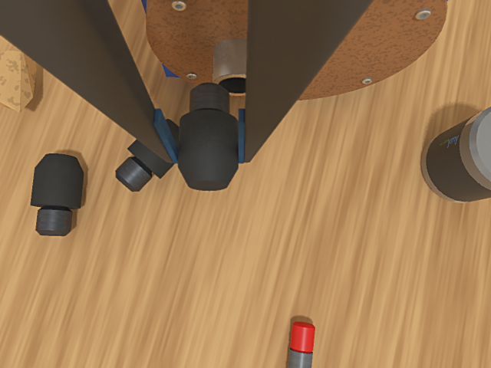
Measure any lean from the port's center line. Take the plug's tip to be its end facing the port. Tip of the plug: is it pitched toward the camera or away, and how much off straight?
Away, 5°
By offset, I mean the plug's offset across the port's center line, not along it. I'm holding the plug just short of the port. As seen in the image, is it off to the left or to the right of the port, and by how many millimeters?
To the left, 11.0 mm
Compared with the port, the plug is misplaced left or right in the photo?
Left
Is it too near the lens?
Yes
